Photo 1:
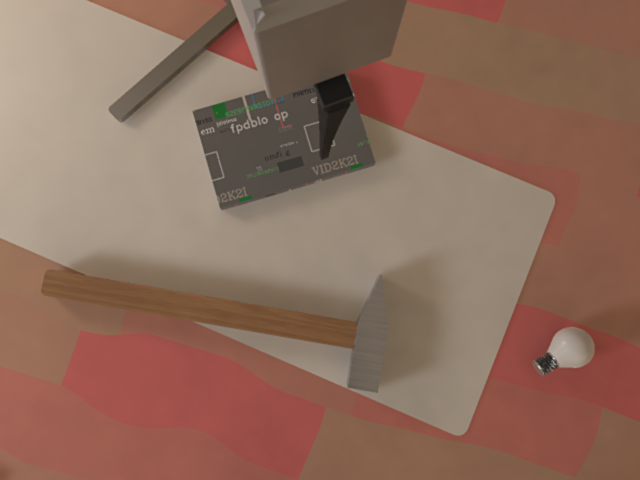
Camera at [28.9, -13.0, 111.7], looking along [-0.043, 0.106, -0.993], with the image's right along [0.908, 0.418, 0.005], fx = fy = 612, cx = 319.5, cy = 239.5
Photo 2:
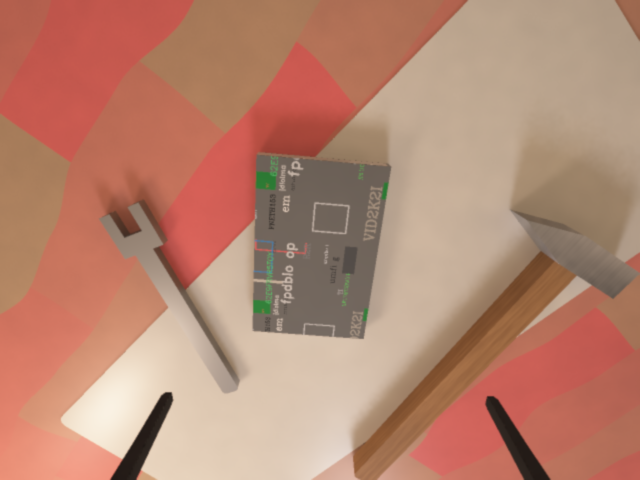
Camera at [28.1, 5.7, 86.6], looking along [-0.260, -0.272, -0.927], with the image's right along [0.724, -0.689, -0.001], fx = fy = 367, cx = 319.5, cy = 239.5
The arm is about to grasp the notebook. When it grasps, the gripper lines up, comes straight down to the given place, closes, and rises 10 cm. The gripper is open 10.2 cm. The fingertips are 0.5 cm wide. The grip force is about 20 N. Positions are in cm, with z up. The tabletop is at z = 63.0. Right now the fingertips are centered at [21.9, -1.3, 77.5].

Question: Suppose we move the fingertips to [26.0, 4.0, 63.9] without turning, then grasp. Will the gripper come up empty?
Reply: Yes.

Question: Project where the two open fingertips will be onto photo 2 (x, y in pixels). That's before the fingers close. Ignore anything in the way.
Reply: [230, 137] and [399, 139]

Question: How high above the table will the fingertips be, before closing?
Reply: 0.9 cm

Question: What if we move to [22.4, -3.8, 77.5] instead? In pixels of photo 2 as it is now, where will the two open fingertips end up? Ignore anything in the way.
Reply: [242, 429] and [541, 433]

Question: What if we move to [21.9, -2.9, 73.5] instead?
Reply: [236, 347] and [469, 350]
